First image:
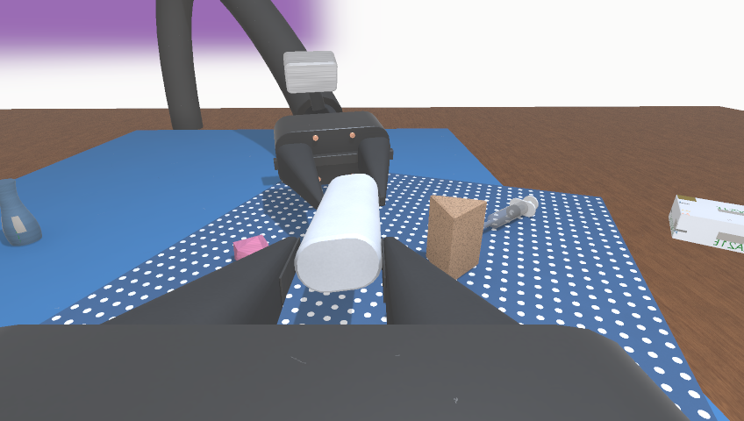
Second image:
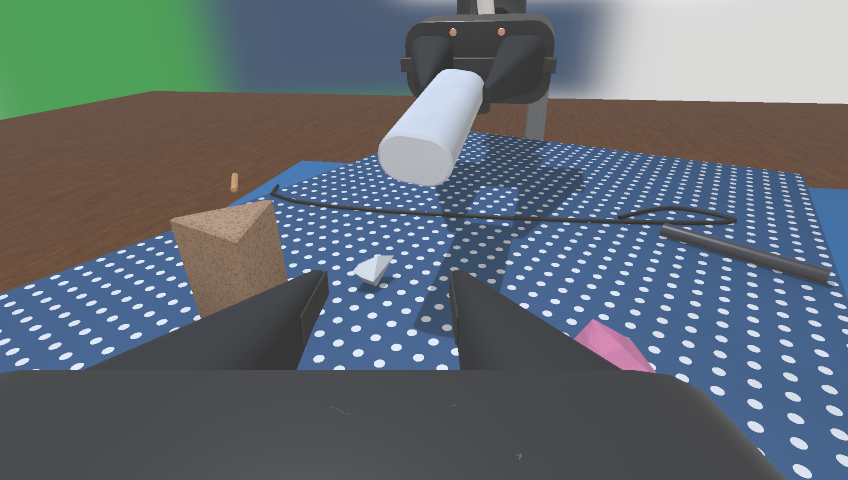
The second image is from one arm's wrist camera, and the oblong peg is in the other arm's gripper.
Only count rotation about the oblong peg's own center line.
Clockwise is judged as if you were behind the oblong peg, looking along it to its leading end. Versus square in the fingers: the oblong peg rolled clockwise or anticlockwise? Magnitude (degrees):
Anticlockwise, 8°

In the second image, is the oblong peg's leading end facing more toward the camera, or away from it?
Toward

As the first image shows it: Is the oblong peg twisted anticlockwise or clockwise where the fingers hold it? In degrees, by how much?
Anticlockwise, 8°

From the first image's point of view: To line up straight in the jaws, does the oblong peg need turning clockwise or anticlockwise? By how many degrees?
Clockwise, 8°
